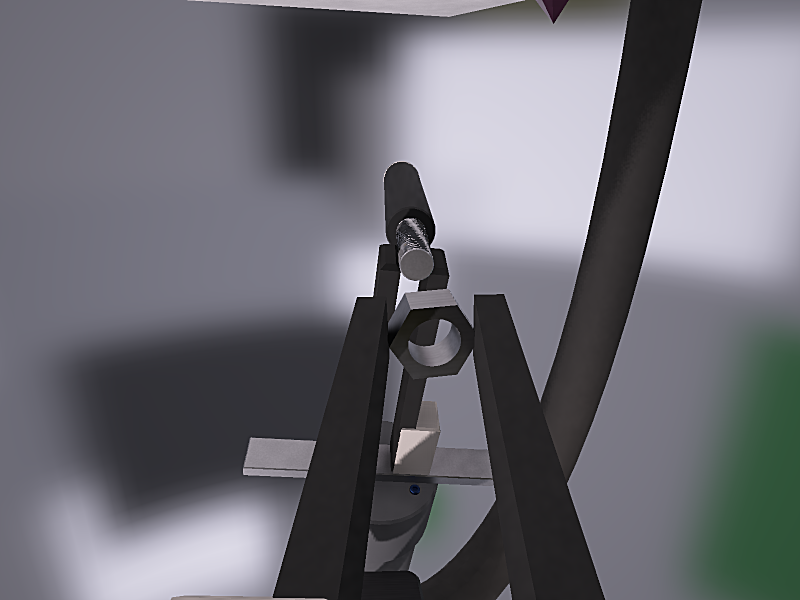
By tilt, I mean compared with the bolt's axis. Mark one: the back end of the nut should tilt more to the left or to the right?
left
